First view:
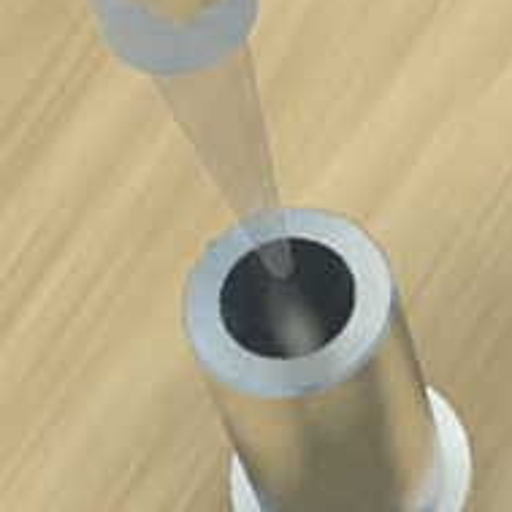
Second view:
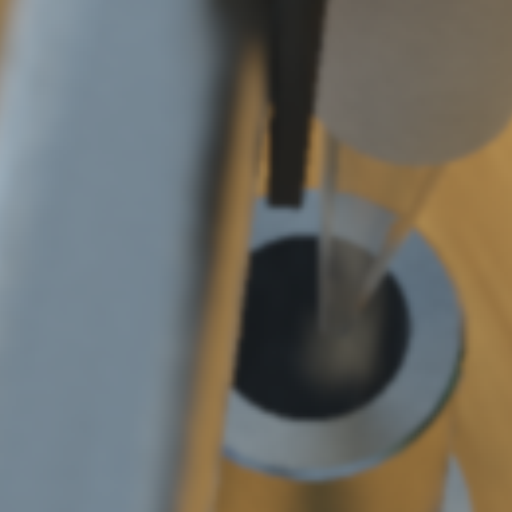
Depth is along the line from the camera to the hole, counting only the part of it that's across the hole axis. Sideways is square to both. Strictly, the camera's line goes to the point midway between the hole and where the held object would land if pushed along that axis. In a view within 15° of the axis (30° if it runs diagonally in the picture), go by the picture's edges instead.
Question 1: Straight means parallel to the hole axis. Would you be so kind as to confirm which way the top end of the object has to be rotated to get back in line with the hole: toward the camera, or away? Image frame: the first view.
Toward
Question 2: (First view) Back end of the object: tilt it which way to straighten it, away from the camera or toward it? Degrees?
Toward the camera, 4.6°
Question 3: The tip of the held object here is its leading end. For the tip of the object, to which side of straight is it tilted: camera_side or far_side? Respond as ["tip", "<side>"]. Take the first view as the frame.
["tip", "camera_side"]
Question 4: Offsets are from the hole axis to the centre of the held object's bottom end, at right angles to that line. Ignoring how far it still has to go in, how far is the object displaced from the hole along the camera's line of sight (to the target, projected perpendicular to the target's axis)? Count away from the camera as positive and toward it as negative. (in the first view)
+1.3 mm
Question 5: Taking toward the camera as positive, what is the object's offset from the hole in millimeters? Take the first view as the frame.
-1.3 mm
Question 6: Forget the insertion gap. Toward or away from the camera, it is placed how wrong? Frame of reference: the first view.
Too far away from the camera
